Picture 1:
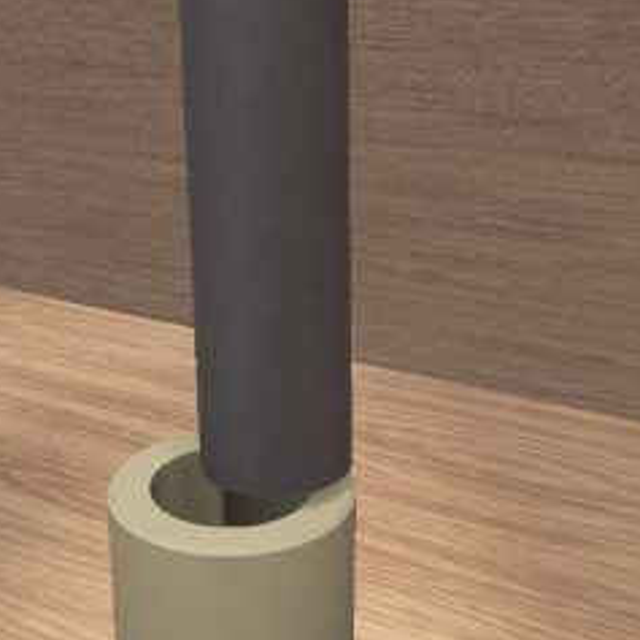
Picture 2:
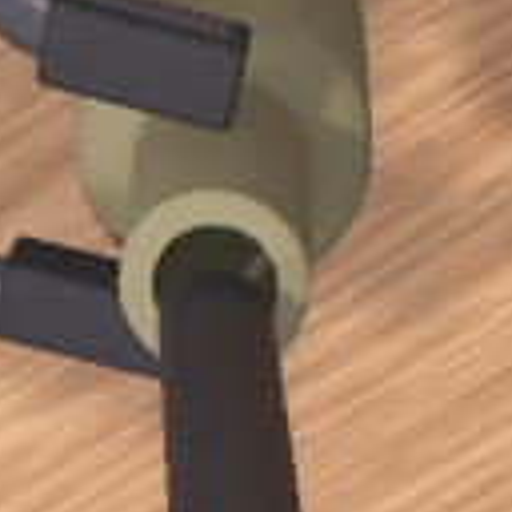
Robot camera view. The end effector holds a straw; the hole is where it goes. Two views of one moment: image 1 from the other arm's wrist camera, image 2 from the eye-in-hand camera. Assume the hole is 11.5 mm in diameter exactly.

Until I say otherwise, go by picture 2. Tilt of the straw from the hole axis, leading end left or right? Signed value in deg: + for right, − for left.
-3
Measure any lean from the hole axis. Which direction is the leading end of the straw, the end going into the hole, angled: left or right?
left
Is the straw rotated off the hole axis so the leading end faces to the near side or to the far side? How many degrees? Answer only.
far side, 1°
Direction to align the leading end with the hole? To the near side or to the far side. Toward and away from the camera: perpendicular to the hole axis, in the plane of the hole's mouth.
near side
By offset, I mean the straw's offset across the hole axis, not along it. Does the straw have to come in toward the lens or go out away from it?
in
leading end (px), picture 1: [276, 462]
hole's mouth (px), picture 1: [231, 485]
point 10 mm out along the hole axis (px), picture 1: [228, 355]
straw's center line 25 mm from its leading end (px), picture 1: [266, 107]
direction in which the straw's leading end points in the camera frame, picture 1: [0.04, 0.89, 0.46]
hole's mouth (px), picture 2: [215, 286]
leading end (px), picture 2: [216, 326]
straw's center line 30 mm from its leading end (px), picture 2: [230, 467]
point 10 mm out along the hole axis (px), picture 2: [212, 329]
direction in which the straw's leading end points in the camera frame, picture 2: [-0.09, -0.57, 0.82]
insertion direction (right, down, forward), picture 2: [-0.03, -0.57, 0.82]
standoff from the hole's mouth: 1.3 mm
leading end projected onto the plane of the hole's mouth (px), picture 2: [216, 320]
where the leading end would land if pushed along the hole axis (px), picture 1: [276, 479]
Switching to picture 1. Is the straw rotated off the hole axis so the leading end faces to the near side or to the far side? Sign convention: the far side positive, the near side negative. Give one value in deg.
-3
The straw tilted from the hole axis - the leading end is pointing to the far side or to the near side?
near side
